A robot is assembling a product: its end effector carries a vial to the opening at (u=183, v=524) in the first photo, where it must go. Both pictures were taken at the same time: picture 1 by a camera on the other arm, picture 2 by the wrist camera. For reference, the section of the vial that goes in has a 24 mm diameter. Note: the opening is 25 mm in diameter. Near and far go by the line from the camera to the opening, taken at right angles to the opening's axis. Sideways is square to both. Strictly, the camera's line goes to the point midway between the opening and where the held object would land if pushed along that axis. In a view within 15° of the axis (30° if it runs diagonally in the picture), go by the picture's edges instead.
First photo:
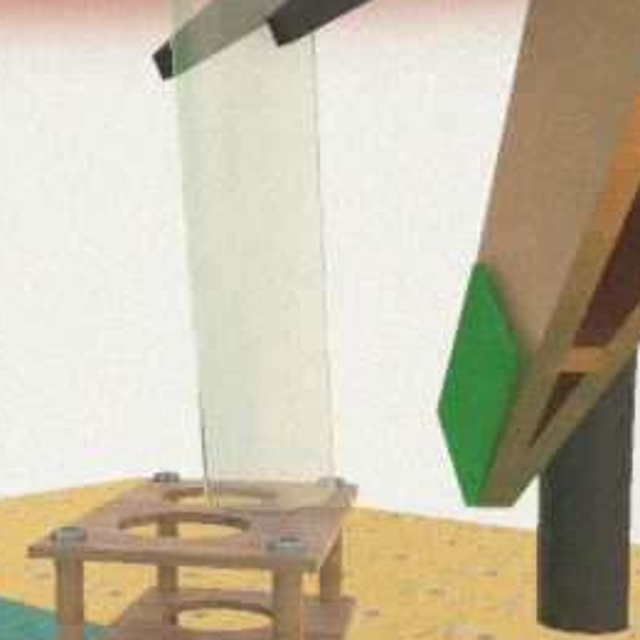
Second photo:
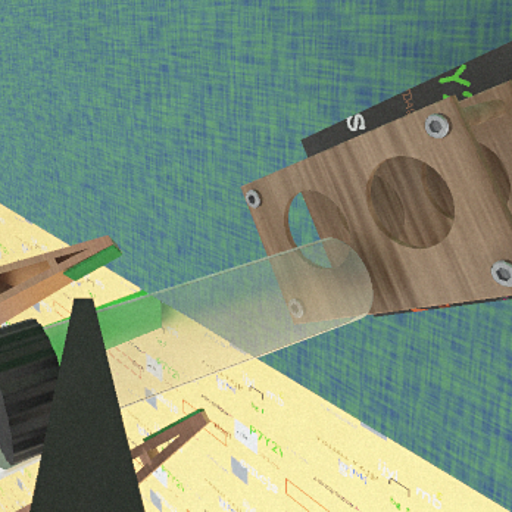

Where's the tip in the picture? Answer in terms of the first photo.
[269, 496]
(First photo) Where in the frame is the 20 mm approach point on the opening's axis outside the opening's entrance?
[182, 415]
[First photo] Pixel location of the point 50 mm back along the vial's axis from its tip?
[253, 224]
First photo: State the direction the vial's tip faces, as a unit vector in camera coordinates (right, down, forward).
[0.09, 0.97, 0.24]
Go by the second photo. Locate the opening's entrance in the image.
[315, 230]
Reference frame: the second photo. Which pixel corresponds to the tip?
[343, 277]
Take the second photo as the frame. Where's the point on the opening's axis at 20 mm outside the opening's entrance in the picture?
[268, 247]
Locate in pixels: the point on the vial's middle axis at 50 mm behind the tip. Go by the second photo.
[194, 328]
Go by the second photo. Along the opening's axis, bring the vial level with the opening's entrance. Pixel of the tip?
[353, 273]
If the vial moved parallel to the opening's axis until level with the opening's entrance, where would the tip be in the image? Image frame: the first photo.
[269, 520]
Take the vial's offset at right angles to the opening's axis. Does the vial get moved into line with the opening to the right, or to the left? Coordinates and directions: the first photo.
left
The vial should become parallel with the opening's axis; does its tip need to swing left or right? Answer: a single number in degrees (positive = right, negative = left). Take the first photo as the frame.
-4
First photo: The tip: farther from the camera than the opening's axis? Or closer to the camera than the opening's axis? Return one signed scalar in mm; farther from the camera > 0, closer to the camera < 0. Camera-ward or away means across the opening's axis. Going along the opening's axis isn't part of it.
4.5
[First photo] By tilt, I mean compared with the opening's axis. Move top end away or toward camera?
away
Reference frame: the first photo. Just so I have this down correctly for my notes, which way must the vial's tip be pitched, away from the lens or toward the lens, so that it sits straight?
Toward
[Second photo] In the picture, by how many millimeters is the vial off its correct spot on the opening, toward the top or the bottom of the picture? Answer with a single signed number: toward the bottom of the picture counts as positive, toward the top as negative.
+15.5 mm
